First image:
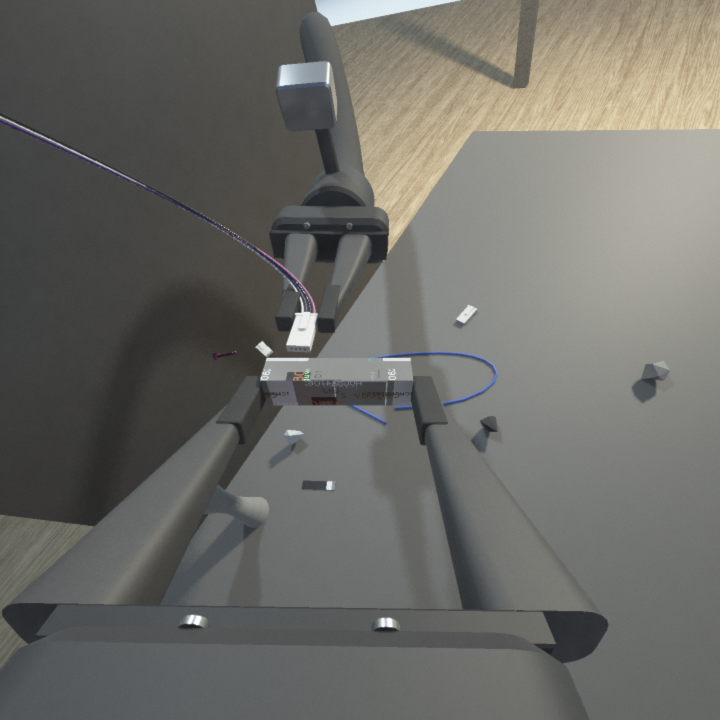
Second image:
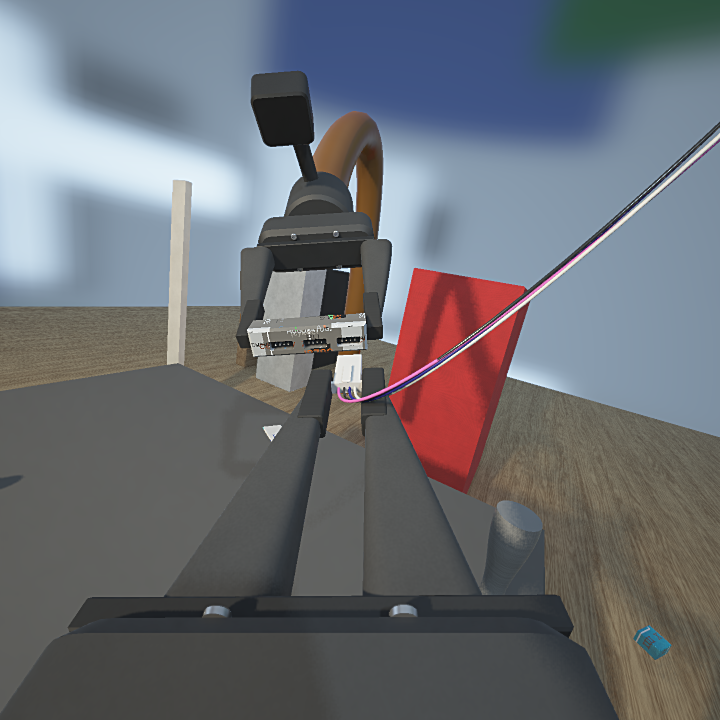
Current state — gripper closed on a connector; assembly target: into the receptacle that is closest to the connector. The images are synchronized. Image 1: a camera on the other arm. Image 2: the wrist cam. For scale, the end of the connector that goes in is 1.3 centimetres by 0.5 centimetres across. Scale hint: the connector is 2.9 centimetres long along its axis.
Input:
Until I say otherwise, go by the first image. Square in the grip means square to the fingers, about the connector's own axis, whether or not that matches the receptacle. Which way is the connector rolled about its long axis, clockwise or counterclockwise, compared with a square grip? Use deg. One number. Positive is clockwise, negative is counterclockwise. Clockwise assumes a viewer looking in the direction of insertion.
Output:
-1

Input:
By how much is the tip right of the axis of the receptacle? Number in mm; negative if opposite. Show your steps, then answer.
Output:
Tip at (298, 349), receptacle at (293, 371)
Gap along the axis ≈ 18.6 mm
Pushed straight in, it lands at (292, 373)
Its miss has a component of 0.4 px left
Scale that way ≈ 2.0 px/mm
Offset = 0.4 / 2.0 = 0.2 mm
=> -0.2

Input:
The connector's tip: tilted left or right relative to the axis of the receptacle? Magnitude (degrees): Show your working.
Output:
Tip at (298, 349)
20 mm back along its center line: (305, 326)
If it were straight, that would be at (303, 326)
The difference has a component of 1.7 px right
At about 1.71 px/mm, that's 1.7 / 1.71 = 1.0 mm
Its back end leans asin(1.0 / 20) = 3° that way, so its tip points left
=> 3° left

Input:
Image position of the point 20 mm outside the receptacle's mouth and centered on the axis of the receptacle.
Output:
(299, 345)

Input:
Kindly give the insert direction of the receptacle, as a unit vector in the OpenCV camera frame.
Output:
[-0.01, 0.69, -0.72]

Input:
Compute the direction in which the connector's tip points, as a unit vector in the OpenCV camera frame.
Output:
[-0.07, 0.70, -0.71]

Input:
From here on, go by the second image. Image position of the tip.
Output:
(350, 358)

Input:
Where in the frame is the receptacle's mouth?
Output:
(348, 341)

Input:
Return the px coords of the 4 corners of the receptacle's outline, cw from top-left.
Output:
(336, 337), (359, 336), (360, 345), (337, 346)

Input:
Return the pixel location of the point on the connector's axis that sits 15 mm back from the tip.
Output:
(348, 372)

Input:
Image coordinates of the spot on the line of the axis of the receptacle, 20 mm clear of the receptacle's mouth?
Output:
(348, 357)

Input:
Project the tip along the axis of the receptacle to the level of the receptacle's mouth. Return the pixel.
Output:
(349, 343)
